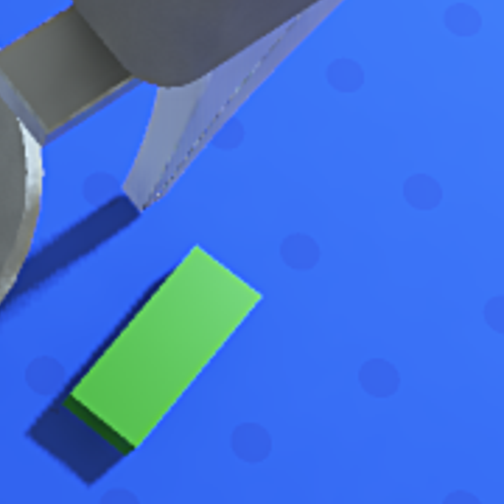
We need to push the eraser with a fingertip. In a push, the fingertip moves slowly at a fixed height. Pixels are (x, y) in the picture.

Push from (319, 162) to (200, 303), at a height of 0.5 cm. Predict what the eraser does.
It slides along with almost no turn.
